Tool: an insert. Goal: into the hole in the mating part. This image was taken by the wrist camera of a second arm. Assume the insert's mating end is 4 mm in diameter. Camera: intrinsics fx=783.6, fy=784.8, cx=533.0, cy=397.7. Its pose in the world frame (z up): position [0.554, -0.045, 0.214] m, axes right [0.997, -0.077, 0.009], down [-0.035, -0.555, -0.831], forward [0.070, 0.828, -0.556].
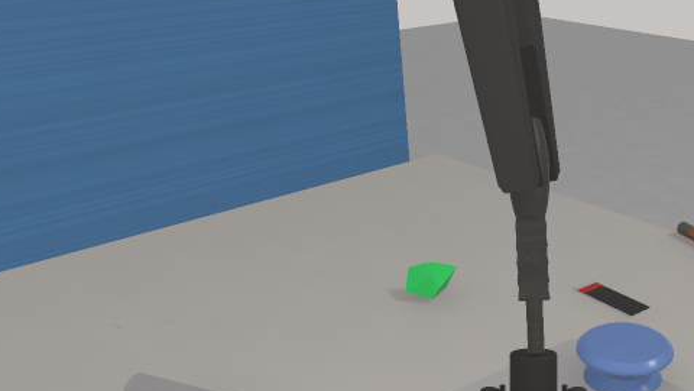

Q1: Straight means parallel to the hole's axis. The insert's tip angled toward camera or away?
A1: toward
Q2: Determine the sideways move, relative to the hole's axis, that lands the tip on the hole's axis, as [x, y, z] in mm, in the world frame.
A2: [-0.4, 3.2, -1.1]
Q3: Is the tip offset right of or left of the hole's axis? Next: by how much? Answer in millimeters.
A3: Right, 0.7 mm
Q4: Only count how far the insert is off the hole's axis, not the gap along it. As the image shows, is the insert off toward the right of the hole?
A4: Yes
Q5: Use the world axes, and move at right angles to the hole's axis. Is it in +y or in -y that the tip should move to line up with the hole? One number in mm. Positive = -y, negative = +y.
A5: -3.2
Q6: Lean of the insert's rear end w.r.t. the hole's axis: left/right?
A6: Left
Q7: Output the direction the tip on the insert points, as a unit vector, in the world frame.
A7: [0.01, -0.59, -0.81]
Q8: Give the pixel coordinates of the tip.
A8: [536, 352]
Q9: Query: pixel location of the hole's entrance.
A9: [533, 352]
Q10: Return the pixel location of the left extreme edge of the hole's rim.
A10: [524, 352]
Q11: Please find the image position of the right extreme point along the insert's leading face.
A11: [544, 352]
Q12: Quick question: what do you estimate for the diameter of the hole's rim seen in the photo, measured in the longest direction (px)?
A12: 19 px
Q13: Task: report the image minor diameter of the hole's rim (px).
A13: 4 px
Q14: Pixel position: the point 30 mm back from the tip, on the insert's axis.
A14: [531, 228]
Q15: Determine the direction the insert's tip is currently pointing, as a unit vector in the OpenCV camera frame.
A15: [0.04, 1.00, -0.04]
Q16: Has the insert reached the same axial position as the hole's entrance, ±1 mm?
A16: Yes
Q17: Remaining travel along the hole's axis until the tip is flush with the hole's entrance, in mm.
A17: 0.7 mm
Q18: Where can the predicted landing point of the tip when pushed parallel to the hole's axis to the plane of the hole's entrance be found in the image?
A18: [536, 355]
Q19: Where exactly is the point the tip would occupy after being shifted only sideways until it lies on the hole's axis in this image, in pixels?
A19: [533, 349]
